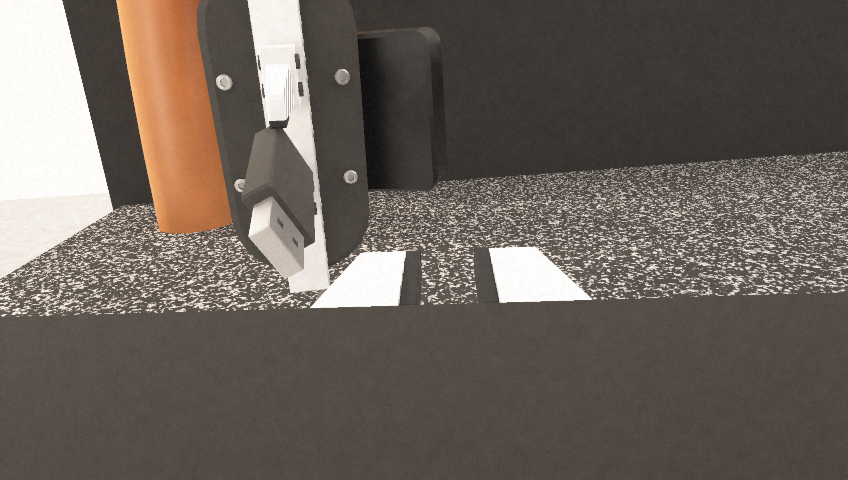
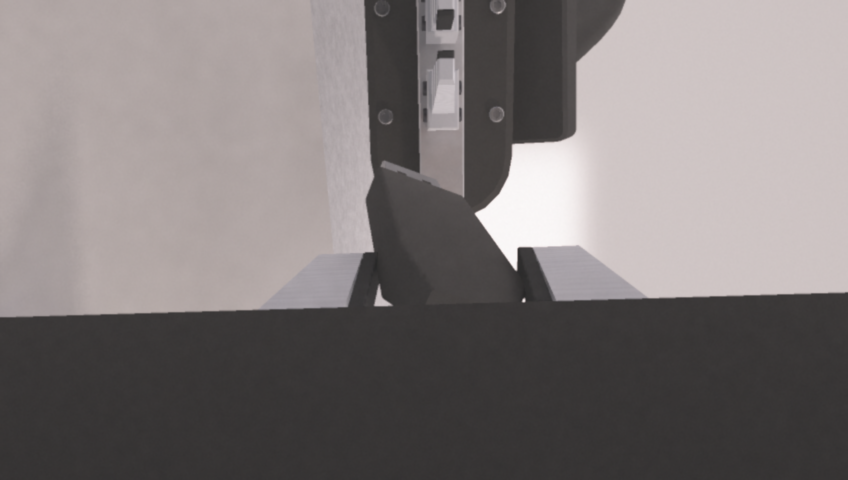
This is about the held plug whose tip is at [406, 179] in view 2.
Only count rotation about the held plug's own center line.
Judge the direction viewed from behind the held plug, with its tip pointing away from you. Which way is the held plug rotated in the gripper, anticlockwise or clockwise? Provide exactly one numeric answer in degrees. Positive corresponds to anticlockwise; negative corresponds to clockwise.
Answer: -26
